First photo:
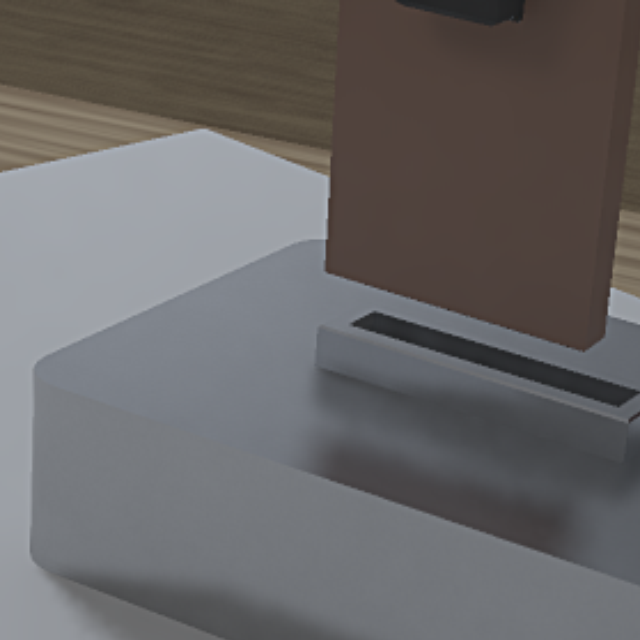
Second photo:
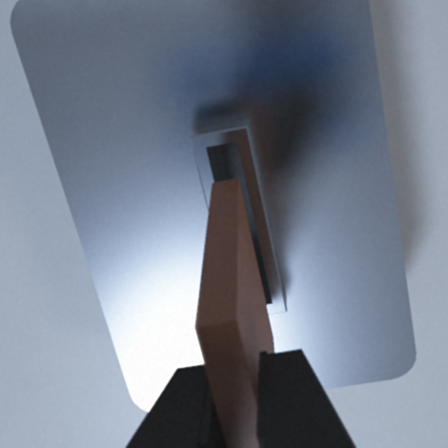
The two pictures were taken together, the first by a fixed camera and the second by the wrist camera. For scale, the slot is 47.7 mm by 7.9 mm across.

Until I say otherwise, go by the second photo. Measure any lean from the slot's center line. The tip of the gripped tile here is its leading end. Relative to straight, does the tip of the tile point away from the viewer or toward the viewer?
away
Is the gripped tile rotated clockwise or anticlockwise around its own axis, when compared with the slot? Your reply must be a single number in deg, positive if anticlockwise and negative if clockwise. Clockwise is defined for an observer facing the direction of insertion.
0
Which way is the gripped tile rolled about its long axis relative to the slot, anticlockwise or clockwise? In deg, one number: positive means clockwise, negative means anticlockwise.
0
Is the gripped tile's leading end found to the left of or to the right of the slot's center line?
Right
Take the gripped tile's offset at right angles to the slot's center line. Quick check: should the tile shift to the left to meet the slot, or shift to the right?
It should shift to the left.
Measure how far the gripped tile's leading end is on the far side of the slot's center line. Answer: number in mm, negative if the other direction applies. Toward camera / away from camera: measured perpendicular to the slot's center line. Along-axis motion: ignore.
6.0
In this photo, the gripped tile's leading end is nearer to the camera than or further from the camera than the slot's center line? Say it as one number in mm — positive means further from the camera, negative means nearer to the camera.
6.0
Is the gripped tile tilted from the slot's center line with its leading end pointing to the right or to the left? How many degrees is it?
Left, 3°
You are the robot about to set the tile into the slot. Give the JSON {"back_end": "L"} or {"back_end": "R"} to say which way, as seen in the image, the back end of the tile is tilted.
{"back_end": "R"}
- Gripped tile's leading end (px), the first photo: (461, 305)
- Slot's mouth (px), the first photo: (492, 357)
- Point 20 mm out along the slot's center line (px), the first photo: (506, 233)
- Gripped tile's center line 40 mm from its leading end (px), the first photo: (483, 51)
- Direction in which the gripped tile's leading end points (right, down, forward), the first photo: [-0.05, 0.85, 0.52]
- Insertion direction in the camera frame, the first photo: [-0.07, 0.88, 0.47]
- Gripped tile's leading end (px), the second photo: (244, 263)
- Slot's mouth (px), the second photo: (240, 229)
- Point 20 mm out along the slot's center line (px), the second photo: (236, 268)
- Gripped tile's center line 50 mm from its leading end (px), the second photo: (246, 403)
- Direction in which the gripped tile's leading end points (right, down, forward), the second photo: [-0.04, -0.30, 0.95]
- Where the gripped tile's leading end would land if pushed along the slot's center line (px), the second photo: (245, 250)
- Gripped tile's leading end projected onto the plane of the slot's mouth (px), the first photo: (457, 346)
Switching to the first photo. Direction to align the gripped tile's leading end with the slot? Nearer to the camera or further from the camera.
Nearer
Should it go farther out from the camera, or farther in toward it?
Farther in toward the camera, 2.9 mm.
